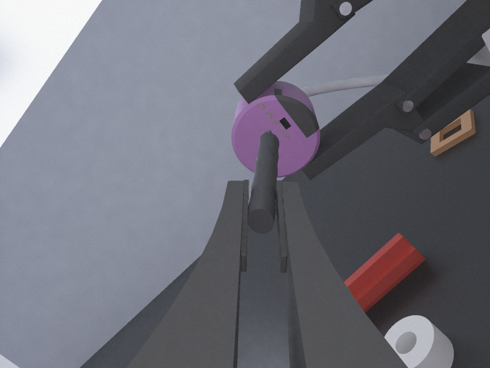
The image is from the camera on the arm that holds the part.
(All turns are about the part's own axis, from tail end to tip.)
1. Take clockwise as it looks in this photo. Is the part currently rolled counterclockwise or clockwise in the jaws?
Counterclockwise
